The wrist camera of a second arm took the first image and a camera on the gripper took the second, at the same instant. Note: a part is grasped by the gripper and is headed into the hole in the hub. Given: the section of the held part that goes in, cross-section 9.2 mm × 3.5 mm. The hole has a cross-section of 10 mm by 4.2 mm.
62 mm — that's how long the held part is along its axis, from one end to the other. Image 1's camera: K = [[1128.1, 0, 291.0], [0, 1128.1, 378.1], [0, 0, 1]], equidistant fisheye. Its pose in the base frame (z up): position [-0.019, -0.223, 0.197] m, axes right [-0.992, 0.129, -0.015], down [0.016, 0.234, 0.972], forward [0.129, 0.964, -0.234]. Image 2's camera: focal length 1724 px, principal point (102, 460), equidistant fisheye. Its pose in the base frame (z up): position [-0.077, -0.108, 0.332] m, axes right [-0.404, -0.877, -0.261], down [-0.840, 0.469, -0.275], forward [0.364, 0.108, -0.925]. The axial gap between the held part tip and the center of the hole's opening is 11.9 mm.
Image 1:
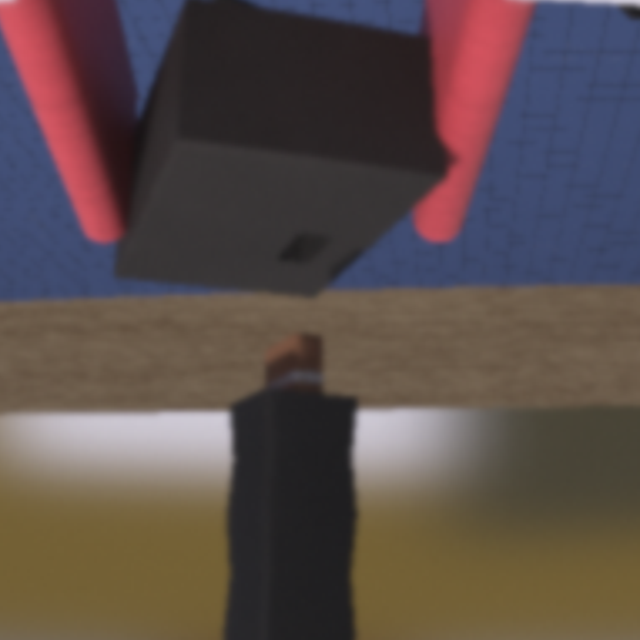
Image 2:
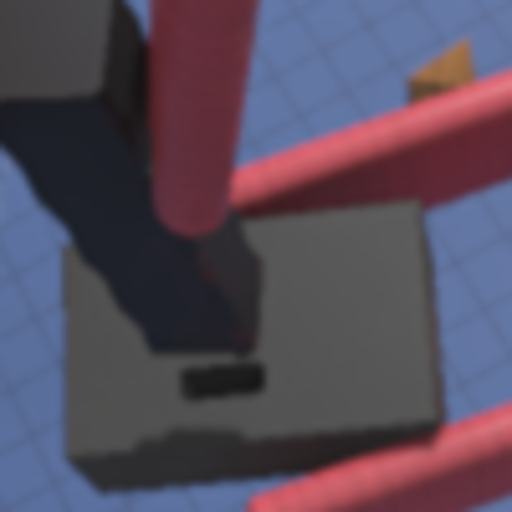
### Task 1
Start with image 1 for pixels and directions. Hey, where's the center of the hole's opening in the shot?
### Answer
(304, 248)
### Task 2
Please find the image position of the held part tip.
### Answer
(293, 343)
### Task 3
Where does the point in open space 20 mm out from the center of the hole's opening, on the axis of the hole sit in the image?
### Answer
(301, 421)
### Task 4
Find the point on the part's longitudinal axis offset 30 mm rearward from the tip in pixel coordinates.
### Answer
(288, 621)
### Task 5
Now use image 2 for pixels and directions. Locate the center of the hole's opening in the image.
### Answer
(222, 381)
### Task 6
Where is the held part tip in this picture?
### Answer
(219, 327)
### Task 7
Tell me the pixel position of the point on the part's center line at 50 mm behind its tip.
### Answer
(85, 112)
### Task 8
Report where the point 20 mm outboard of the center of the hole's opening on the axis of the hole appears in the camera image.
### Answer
(180, 318)
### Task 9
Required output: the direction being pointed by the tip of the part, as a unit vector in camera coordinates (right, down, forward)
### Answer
[0.27, 0.27, 0.92]
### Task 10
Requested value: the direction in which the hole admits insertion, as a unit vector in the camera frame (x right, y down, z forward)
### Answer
[0.27, 0.27, 0.92]
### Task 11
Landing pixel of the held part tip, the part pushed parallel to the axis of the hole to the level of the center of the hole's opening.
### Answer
(242, 364)
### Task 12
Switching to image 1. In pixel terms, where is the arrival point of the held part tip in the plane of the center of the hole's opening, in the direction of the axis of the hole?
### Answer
(295, 240)
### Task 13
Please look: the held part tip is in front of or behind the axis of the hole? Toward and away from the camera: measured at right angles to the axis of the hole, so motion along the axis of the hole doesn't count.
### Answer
in front
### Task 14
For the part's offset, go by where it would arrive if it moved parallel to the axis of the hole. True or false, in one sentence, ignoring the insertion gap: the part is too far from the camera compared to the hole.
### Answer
False, it is not too far from the camera.
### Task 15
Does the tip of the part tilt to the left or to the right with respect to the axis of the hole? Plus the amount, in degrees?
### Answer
0°
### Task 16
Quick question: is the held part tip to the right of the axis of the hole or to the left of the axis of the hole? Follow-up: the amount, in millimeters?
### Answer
left, 1.0 mm
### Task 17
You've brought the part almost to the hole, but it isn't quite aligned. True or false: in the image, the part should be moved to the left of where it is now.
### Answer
False
